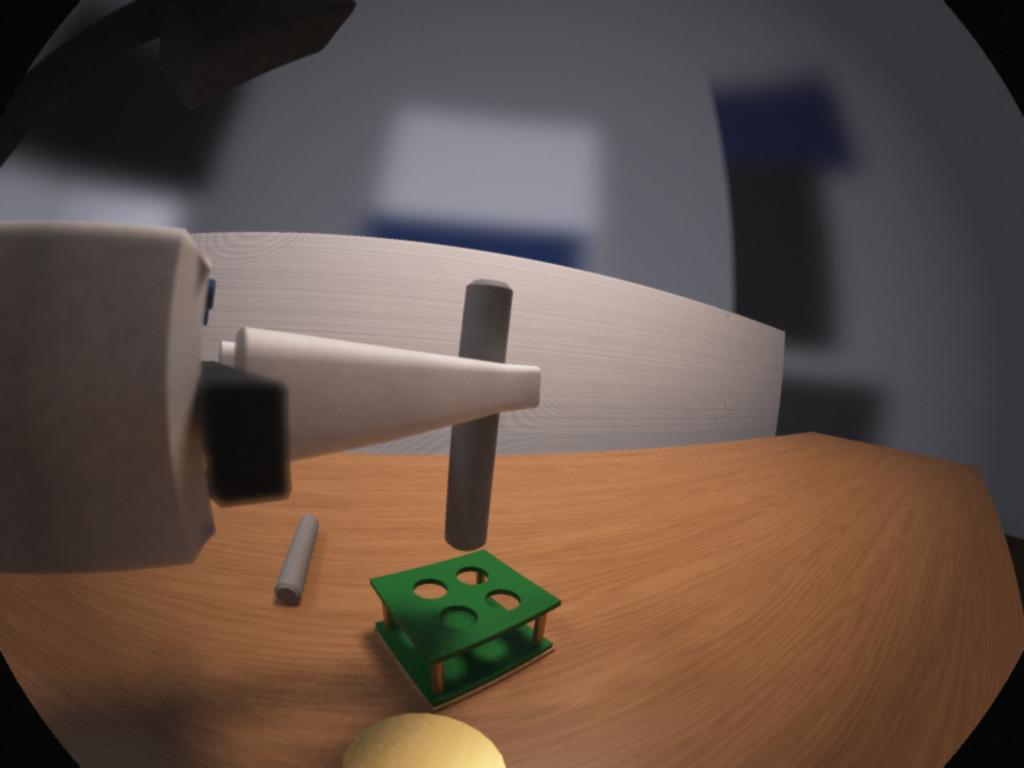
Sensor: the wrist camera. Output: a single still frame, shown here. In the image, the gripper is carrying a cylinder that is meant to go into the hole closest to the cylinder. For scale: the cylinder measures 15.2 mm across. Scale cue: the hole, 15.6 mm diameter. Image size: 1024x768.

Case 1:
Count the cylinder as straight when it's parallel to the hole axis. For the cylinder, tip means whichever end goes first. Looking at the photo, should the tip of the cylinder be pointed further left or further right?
It should be pointed further right.
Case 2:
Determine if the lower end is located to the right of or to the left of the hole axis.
right
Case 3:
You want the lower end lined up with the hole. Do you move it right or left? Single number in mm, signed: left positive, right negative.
1.6
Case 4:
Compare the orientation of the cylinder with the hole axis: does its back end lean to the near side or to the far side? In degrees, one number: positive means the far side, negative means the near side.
-1.6
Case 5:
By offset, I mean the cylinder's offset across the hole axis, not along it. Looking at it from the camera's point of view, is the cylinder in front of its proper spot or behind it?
behind
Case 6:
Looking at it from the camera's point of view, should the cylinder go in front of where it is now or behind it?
front
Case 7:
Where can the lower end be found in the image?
[465, 543]
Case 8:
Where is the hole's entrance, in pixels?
[458, 616]
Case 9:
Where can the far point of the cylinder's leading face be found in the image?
[465, 535]
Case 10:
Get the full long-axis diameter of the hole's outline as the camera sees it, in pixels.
39 px
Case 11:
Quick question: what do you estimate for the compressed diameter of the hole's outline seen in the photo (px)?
24 px
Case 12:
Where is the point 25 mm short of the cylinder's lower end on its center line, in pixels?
[470, 480]
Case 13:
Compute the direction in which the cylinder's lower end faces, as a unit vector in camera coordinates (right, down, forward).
[-0.11, 0.99, 0.09]
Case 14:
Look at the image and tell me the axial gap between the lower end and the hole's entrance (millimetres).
35.1 mm
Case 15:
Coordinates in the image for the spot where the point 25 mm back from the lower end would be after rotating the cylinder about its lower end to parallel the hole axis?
[468, 480]
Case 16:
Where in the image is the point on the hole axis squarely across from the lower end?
[460, 545]
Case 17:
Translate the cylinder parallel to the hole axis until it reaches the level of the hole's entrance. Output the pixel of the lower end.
[462, 614]
